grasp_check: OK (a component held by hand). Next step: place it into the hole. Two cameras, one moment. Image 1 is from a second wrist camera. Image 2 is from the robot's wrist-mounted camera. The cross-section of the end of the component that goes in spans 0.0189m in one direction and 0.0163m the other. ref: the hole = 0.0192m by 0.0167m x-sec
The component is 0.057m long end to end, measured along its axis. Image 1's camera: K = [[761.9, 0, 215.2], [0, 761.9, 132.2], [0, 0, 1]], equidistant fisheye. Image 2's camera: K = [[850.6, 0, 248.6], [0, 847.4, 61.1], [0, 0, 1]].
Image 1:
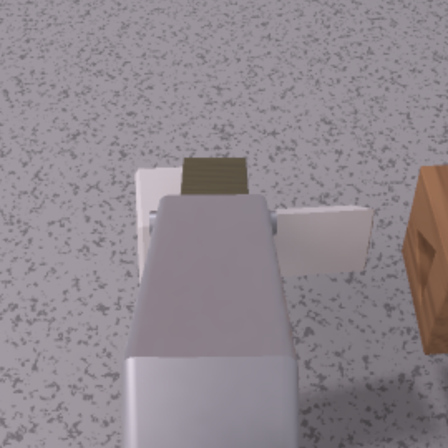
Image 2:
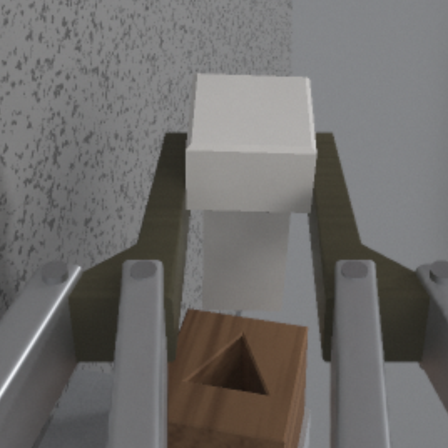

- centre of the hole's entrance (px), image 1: (423, 260)
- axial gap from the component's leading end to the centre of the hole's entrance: 13.1 mm
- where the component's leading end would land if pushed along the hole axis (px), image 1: (414, 226)
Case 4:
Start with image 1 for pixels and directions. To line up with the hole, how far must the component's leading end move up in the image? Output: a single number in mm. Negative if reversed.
-8.7
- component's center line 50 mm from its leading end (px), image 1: (167, 238)
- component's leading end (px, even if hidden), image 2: (242, 293)
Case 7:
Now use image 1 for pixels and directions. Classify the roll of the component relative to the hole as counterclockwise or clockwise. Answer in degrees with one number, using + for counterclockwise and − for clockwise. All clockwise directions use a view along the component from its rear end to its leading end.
12
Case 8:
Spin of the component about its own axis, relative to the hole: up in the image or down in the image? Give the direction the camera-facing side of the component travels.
up
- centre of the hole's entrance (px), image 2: (231, 368)
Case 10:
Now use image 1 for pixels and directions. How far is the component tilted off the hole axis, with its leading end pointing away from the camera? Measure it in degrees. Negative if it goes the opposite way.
7
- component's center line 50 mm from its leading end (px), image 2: (250, 135)
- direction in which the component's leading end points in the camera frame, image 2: [-0.04, 0.82, 0.57]
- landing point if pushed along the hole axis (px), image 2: (242, 333)
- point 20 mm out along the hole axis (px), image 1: (343, 263)
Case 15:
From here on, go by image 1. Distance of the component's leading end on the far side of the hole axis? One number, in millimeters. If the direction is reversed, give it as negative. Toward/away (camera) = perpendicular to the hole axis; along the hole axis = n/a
7.6
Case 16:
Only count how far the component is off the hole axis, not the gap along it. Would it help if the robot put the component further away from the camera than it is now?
No
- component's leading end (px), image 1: (364, 228)
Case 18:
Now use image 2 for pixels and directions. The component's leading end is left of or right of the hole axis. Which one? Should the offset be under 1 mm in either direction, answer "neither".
right
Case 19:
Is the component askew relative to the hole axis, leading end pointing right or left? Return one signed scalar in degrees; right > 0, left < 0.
-2
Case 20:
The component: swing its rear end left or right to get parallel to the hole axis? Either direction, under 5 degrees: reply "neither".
neither
